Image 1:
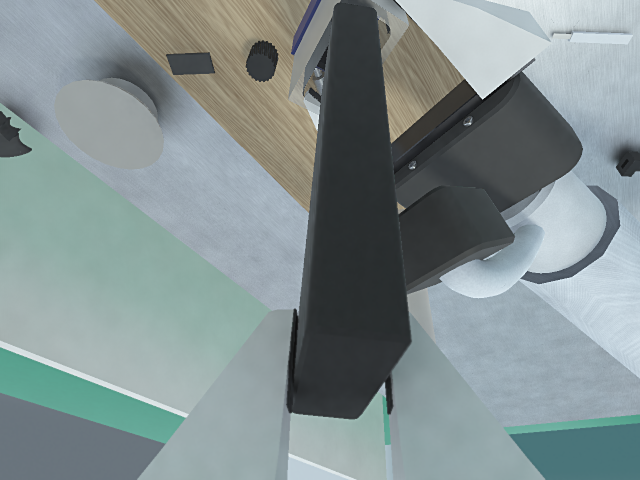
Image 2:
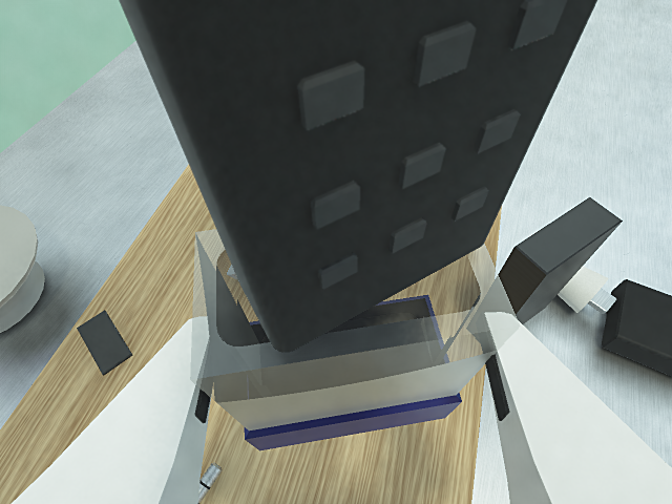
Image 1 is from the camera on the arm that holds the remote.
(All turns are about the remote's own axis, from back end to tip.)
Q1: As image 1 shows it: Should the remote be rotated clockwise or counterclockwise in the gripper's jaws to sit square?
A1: counterclockwise

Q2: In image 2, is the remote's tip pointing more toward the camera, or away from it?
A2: away

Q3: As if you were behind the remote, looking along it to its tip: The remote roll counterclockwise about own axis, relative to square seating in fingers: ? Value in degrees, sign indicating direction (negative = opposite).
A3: -10

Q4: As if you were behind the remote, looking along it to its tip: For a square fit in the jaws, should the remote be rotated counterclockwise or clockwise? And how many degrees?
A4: 10 degrees counterclockwise

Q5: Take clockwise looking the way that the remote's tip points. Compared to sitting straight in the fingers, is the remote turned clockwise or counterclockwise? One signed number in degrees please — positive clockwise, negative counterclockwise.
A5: 10
